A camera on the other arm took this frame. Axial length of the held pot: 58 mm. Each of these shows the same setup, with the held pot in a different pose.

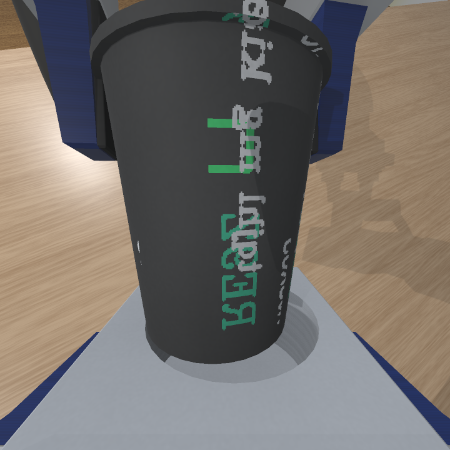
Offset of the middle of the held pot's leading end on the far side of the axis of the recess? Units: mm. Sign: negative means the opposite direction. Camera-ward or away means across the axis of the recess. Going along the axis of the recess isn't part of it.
-0.2
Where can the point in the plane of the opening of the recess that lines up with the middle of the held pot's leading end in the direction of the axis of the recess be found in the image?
(216, 311)

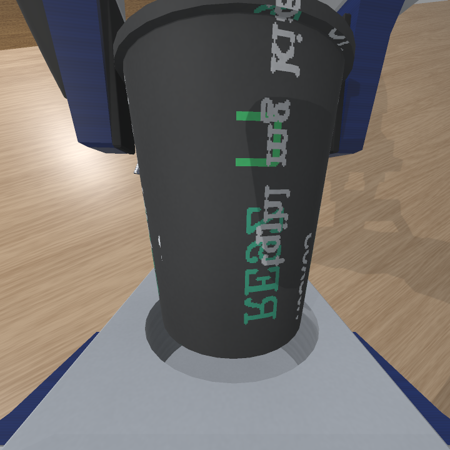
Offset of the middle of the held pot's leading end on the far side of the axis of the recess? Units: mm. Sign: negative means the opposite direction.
0.0
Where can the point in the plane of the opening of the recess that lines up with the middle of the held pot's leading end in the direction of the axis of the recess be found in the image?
(231, 310)

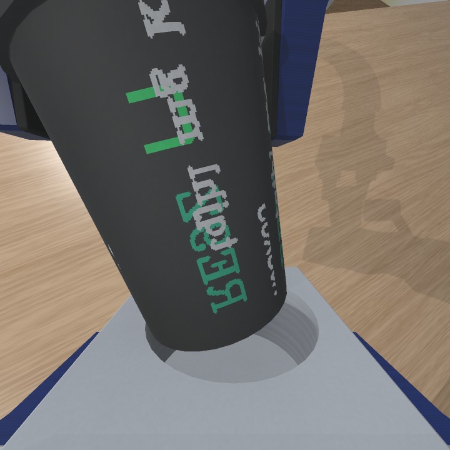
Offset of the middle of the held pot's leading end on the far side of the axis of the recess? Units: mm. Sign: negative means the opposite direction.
-0.7
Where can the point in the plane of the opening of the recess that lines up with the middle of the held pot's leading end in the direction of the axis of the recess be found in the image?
(217, 312)
